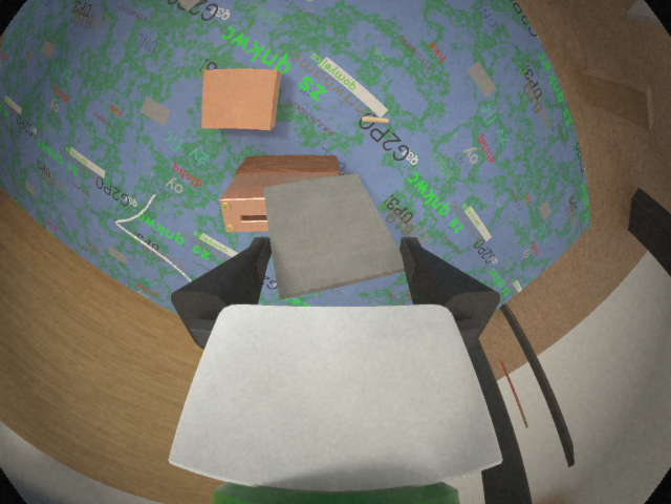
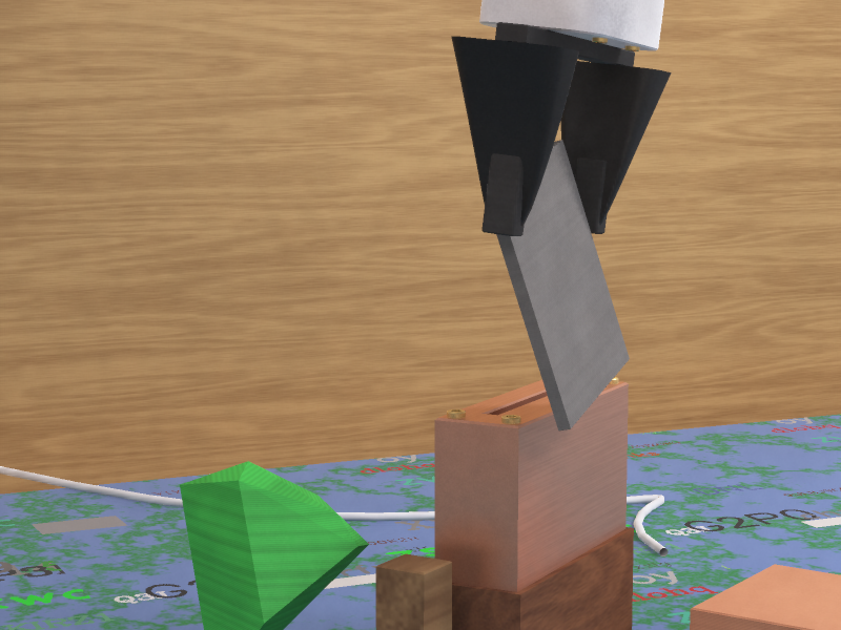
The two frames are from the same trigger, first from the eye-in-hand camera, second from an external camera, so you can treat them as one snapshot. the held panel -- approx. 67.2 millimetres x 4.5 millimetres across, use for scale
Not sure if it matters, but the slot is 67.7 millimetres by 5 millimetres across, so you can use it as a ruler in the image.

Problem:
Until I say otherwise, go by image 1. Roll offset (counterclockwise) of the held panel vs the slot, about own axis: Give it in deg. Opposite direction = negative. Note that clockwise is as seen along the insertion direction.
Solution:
3

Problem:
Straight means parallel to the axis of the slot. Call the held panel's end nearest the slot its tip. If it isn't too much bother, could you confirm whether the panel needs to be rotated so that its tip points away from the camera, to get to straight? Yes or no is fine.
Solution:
Yes

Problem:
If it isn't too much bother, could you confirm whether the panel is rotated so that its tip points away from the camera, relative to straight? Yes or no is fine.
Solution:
No

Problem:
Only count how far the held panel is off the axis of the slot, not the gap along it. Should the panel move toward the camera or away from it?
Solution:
away

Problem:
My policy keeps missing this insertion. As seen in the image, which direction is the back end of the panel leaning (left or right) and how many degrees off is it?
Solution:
Right, 14 degrees

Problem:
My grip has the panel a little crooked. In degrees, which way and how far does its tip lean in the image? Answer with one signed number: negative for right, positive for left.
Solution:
14°
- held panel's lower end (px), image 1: (311, 181)
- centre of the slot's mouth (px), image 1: (281, 218)
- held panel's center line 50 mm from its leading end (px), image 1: (329, 233)
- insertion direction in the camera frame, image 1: [-0.08, -0.63, 0.78]
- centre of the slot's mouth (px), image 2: (530, 398)
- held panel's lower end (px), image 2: (595, 393)
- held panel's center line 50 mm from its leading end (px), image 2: (553, 258)
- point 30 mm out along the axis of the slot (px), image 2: (531, 317)
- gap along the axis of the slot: 8.5 mm
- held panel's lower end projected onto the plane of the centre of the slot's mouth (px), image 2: (595, 418)
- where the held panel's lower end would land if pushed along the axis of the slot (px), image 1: (311, 177)

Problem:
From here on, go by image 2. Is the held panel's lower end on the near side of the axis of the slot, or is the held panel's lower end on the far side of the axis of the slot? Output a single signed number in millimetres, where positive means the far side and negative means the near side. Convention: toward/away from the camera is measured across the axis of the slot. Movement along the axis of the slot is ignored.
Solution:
-35.7

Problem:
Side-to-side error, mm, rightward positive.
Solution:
22.9 mm
